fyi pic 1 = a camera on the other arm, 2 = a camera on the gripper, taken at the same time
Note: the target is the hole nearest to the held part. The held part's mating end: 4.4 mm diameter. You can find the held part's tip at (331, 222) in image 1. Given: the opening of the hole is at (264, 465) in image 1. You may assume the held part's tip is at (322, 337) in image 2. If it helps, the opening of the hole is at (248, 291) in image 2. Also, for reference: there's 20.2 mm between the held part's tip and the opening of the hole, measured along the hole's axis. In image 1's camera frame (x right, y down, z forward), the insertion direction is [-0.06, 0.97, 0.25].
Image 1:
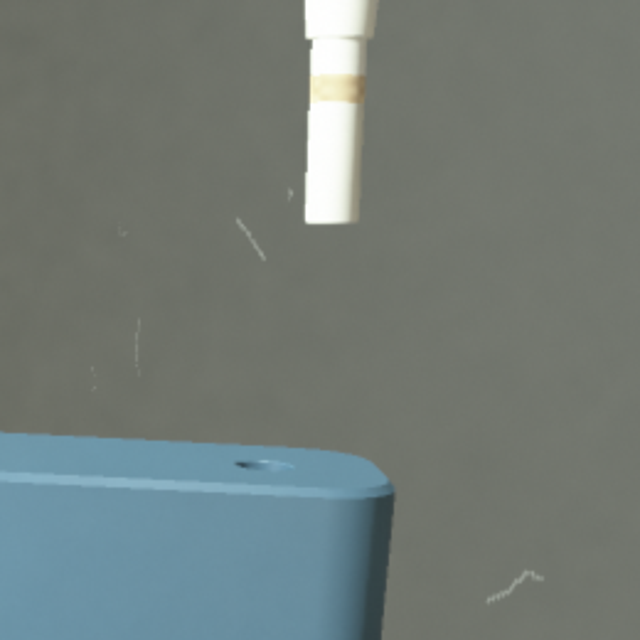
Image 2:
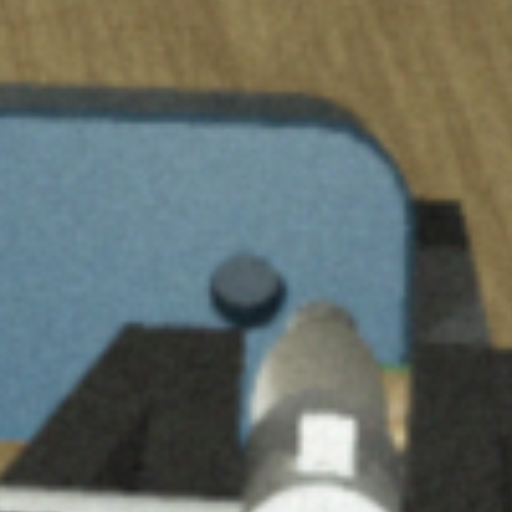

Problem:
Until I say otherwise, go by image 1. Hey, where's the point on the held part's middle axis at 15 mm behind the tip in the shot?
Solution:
(340, 27)
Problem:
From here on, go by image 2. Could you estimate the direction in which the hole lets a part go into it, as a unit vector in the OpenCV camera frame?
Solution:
[-0.09, -0.11, 0.99]
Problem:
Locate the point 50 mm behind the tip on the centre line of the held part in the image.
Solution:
(320, 469)
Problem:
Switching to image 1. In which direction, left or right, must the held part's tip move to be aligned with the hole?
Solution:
Left
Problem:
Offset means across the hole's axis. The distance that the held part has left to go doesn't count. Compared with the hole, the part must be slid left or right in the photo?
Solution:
Left
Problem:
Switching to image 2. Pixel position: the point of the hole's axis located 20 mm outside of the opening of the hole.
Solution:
(254, 329)
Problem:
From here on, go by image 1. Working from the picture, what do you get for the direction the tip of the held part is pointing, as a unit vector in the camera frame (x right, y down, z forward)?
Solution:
[-0.02, 0.97, 0.24]
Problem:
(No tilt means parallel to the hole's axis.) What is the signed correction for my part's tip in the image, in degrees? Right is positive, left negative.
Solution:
-2.3°
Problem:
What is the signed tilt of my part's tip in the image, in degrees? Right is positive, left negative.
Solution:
2.3°
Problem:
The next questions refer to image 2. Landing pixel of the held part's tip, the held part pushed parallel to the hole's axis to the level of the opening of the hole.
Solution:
(310, 298)
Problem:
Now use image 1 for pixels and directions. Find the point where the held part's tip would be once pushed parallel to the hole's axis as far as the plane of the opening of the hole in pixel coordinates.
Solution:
(311, 468)
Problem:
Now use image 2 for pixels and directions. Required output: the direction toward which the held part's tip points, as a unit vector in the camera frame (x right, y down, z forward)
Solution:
[-0.05, -0.10, 0.99]
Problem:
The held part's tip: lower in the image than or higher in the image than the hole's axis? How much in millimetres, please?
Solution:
Lower, 0.5 mm
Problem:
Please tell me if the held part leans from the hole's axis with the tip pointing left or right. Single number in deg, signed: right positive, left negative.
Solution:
2.3
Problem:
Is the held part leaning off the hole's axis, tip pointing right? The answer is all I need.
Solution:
Yes
